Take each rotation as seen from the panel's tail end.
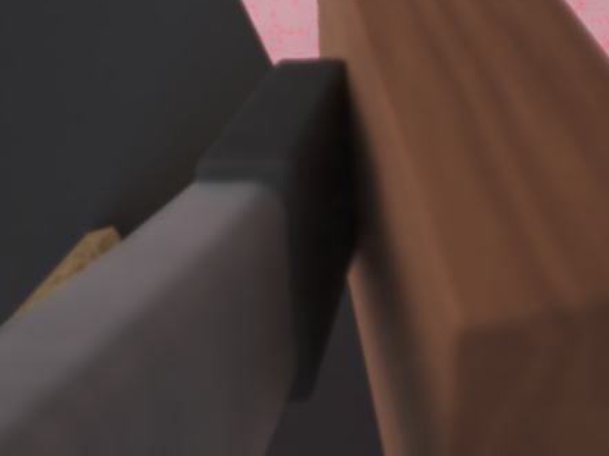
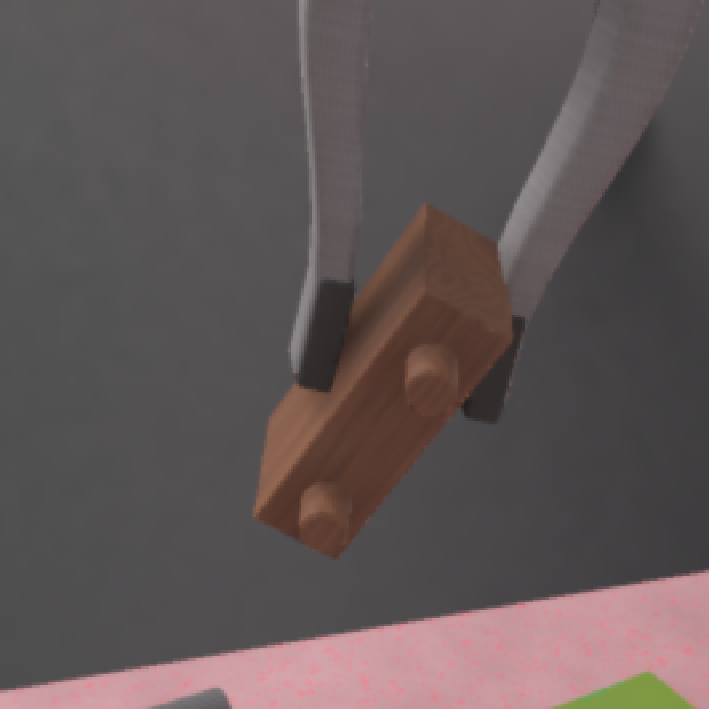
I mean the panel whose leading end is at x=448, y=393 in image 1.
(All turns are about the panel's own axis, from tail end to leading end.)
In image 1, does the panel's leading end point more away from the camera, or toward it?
Away
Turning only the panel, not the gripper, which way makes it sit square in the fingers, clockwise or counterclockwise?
Clockwise
